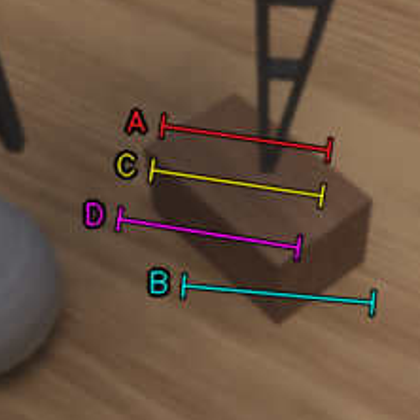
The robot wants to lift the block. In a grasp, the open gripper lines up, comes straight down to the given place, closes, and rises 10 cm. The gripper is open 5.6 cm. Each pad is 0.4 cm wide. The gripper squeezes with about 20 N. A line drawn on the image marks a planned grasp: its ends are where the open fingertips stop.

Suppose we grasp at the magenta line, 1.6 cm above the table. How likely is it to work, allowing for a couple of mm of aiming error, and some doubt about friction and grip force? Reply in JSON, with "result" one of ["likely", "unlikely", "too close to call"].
{"result": "unlikely"}
